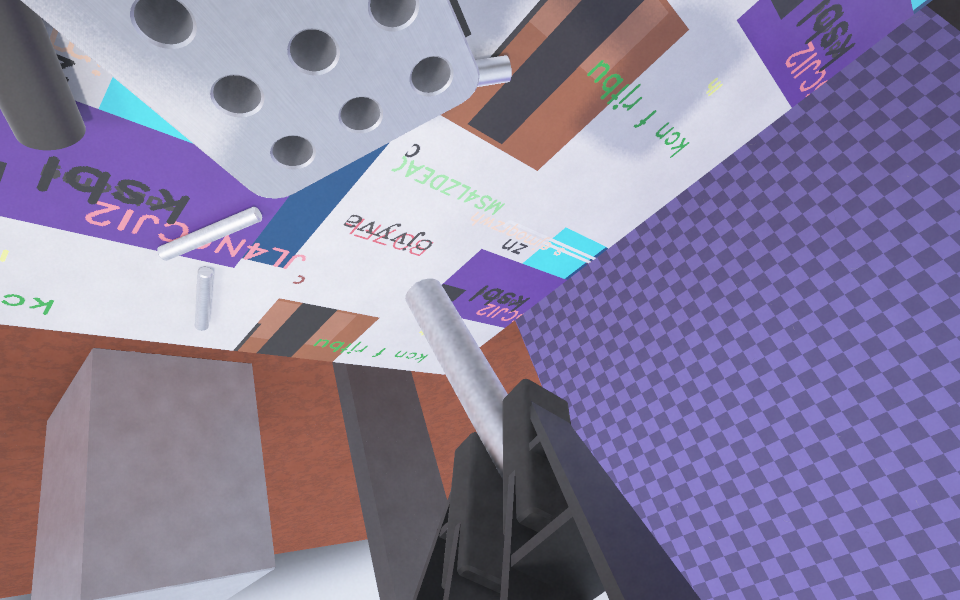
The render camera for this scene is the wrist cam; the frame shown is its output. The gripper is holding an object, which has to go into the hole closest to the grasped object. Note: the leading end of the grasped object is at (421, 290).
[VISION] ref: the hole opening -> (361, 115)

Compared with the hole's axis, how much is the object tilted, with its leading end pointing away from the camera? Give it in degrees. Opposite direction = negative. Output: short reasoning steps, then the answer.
If it were straight, the object would be seen about 57° from end-on
It's seen about 53° from end-on
Its rear end leans 57 - 53 = 4° nearer to the camera, so its leading end points further from the camera
Answer: 4

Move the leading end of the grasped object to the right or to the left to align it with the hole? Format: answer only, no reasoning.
Left

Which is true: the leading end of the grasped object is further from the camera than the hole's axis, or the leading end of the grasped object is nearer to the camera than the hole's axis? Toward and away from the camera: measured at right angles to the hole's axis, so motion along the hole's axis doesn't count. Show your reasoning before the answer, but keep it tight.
Leading end at (421, 290), hole at (361, 115)
Gap along the axis ≈ 52.5 mm
Pushed straight in, it lands at (371, 132)
Its miss has a component of 19.2 px further from the camera
Scale that way ≈ 3.1 px/mm
Offset = 19.2 / 3.1 = 6.2 mm
Answer: Further

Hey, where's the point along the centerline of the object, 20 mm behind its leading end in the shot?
(461, 359)

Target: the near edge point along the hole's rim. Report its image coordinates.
(355, 99)

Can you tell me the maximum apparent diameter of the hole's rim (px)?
40

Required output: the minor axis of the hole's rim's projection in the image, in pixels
33

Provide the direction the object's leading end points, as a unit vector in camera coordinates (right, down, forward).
[-0.46, -0.71, 0.54]

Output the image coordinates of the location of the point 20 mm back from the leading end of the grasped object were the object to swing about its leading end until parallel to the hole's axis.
(447, 369)
